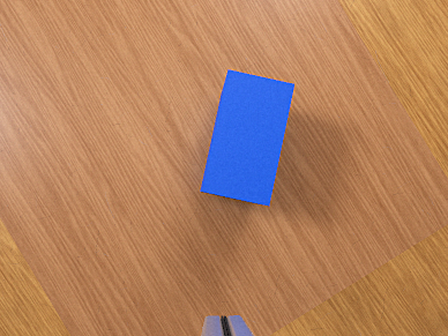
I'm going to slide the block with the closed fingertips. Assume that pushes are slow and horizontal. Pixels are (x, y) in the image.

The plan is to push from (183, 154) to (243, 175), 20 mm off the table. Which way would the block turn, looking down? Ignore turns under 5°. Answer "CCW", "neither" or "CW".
CCW

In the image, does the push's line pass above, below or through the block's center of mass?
Below it

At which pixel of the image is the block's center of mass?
(242, 143)

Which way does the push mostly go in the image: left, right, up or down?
right
